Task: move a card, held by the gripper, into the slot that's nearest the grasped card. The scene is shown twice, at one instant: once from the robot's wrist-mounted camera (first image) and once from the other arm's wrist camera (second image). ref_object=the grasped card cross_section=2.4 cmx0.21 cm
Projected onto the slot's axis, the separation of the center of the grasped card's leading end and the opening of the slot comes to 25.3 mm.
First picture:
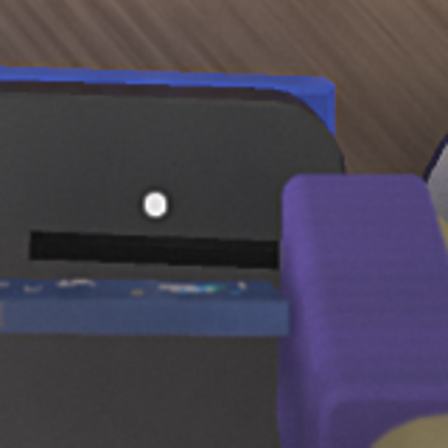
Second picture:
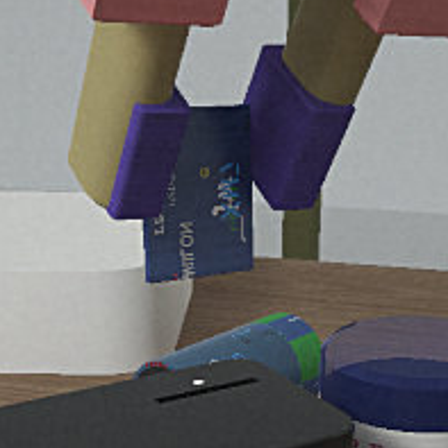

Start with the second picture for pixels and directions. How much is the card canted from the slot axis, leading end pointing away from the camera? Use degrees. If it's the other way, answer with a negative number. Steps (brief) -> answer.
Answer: If it were straight, the card would be seen about 74° from end-on
It's seen about 80° from end-on
Its rear end leans 80 - 74 = 6° away from the camera, so its leading end points towards the camera
So: -6
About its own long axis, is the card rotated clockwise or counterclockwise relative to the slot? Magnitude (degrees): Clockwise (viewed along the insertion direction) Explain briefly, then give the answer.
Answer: Across its leading end, its midline runs from x=148, y=283 to x=251, y=268
Matched to the slot, that would run from x=147, y=282 to x=251, y=269
So it's rolled about 1° counterclockwise
So: 1° counterclockwise
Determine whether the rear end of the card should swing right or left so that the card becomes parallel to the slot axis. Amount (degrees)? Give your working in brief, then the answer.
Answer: Leading end at x=201, y=275
30 mm back along its center line: x=194, y=117
If it were straight, that would be at x=198, y=119
The difference has a component of 4.1 px left
At about 5.28 px/mm, that's 4.1 / 5.28 = 0.8 mm
Its rear end leans asin(0.8 / 30) = 2° that way, so its leading end points right
So: 2° right
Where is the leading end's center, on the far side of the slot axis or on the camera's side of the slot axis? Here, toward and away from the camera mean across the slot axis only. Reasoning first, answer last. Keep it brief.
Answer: Leading end at x=201, y=275, slot at x=208, y=389
Gap along the axis ≈ 25.3 mm
Pushed straight in, it lands at x=203, y=391
Its miss has a component of 1.3 px towards the camera
Scale that way ≈ 1.79 px/mm
Offset = 1.3 / 1.79 = 0.7 mm
So: Camera's side
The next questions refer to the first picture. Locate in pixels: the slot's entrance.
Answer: x=154, y=250
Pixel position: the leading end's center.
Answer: x=123, y=293
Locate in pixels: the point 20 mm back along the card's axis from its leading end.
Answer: x=114, y=306
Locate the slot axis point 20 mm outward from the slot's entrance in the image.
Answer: x=143, y=282
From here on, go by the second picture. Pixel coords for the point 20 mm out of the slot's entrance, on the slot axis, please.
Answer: x=207, y=300
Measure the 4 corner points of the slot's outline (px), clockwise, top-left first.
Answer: x=154, y=398, x=253, y=377, x=259, y=380, x=159, y=403
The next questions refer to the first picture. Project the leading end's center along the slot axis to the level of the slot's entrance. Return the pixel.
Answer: x=141, y=251
